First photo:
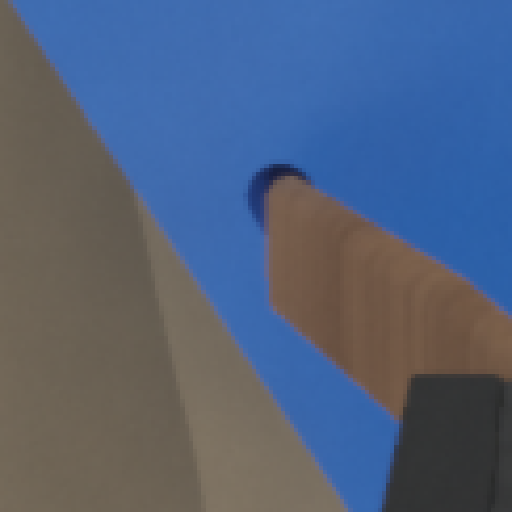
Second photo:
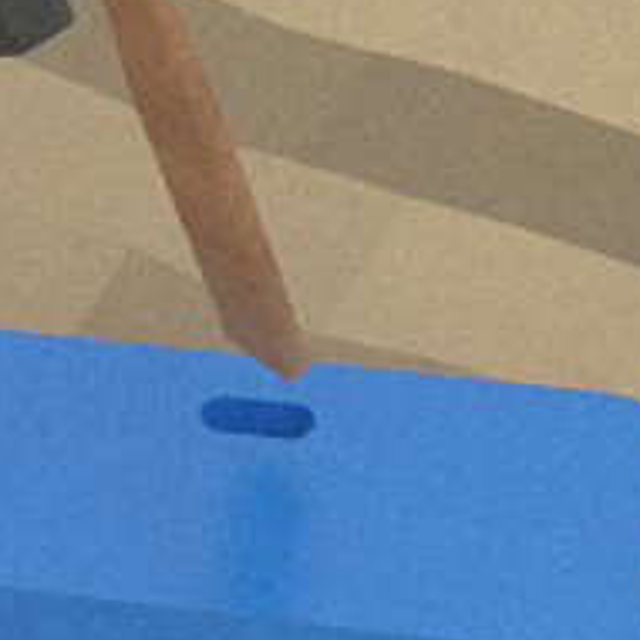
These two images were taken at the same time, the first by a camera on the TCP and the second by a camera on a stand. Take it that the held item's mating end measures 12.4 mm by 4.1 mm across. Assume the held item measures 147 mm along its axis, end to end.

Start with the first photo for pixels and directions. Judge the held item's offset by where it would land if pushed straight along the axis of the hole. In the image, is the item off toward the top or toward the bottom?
Top
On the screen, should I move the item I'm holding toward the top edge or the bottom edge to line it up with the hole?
bottom
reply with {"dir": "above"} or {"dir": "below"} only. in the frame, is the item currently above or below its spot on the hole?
{"dir": "above"}
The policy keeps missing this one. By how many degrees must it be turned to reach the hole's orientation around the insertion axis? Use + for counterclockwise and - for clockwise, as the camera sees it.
32°
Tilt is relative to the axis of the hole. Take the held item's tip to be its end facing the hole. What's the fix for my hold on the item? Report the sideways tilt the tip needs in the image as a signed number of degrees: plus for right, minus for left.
18°
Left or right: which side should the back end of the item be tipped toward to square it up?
Left
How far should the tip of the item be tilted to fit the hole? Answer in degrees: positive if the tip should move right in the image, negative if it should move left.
+18°
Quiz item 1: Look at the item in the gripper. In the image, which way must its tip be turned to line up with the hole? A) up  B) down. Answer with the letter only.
A
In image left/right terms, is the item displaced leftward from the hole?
Yes
